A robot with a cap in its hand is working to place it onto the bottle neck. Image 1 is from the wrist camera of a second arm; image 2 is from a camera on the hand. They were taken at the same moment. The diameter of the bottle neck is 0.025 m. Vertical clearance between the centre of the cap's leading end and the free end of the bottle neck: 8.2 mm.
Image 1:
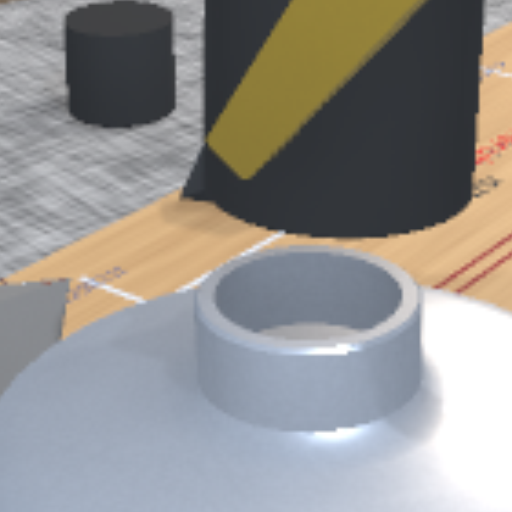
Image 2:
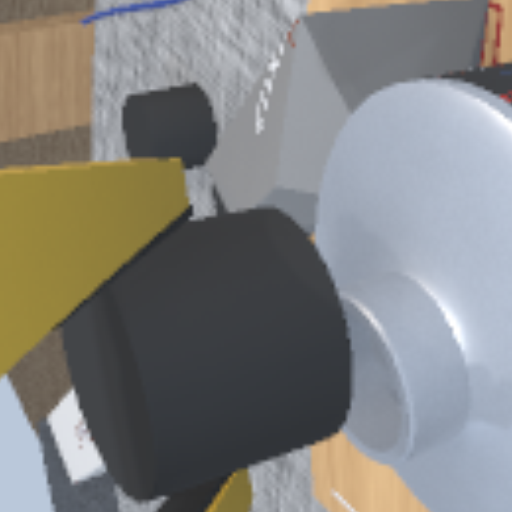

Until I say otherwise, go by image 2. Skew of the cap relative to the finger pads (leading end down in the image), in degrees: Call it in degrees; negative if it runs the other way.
6
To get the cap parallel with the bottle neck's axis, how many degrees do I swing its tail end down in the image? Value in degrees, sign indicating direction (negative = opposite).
3
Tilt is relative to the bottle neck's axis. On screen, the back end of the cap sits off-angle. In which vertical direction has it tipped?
Up
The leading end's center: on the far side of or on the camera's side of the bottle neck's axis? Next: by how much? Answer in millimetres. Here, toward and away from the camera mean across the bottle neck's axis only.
camera's side, 3.8 mm
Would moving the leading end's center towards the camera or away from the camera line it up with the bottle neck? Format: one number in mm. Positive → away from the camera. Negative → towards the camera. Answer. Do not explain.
3.8
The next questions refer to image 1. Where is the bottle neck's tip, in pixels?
(308, 293)
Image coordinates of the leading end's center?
(337, 187)
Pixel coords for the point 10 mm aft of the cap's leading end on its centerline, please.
(340, 102)
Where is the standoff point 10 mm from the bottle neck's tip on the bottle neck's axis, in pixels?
(307, 210)
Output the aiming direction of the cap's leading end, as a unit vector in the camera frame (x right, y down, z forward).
[-0.08, 0.95, 0.29]
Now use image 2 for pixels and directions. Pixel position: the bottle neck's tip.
(355, 380)
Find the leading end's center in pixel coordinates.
(288, 324)
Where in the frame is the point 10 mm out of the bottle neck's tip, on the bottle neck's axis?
(293, 405)
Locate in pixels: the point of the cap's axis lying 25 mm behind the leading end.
(110, 372)
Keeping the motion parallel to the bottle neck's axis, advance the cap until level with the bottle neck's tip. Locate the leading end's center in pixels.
(341, 306)
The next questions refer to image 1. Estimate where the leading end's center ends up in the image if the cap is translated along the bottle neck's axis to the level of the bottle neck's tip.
(337, 252)
